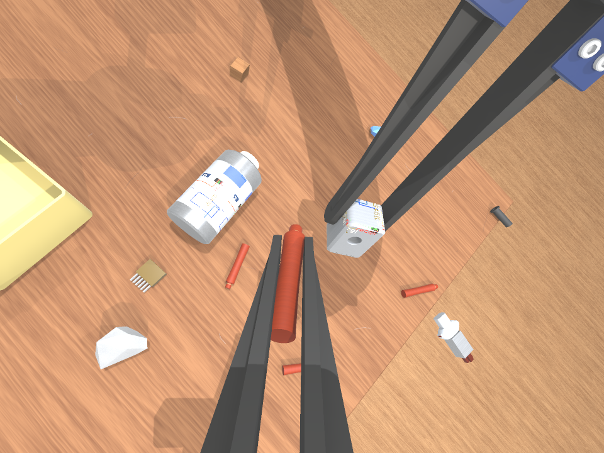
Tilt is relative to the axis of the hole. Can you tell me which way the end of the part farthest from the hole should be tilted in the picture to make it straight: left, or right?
Right

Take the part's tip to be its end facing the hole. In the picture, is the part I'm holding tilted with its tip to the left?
No

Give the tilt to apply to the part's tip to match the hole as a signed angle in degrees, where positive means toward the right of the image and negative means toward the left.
-2°

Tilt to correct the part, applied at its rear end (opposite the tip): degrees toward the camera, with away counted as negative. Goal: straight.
-12°

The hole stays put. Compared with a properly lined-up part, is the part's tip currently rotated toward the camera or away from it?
The tip is rotated 12° away from the camera.

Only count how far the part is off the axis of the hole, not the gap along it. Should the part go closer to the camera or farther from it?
Farther

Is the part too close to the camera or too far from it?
Too close

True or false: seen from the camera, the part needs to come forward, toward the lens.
False

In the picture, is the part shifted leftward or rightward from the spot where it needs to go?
It's shifted leftward.

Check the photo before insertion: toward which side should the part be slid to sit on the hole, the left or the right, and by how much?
The right, 27.2 mm

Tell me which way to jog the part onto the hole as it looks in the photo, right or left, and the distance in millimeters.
Right, 27.2 millimeters
